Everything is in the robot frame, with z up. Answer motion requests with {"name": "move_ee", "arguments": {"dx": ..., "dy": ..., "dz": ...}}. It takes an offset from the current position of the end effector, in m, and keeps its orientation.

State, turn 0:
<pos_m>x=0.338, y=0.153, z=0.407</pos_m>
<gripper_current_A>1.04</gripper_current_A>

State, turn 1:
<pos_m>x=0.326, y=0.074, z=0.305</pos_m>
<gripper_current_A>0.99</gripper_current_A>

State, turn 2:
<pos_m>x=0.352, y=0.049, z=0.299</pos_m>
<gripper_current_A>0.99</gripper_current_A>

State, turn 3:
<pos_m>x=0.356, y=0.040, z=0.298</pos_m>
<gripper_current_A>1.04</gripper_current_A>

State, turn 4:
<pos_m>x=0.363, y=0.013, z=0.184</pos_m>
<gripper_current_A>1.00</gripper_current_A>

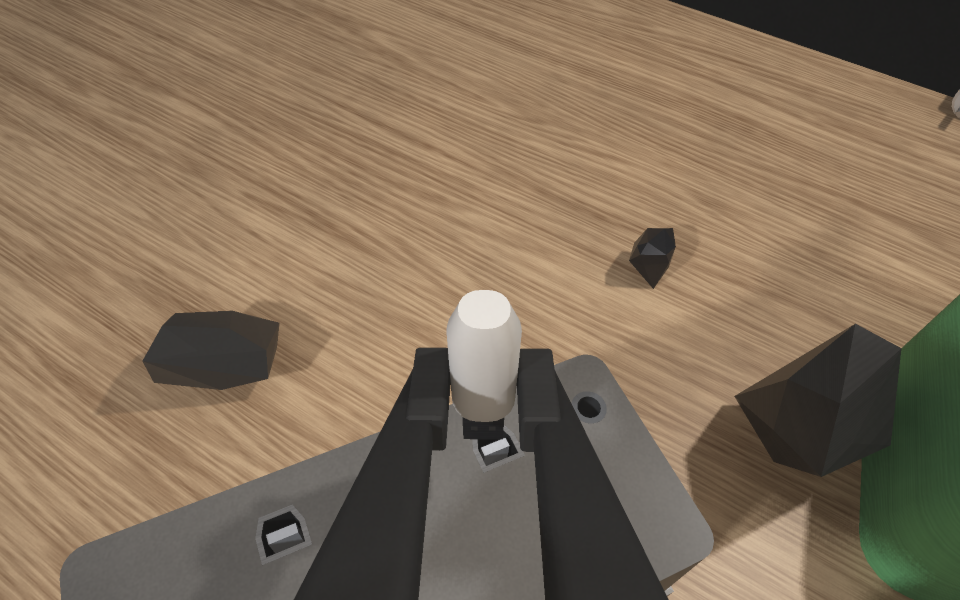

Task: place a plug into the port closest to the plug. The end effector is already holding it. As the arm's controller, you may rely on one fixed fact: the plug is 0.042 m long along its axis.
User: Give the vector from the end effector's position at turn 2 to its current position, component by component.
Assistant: x=0.011, y=-0.036, z=-0.115

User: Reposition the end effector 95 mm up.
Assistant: {"name": "move_ee", "arguments": {"dx": 0.000, "dy": 0.000, "dz": 0.095}}
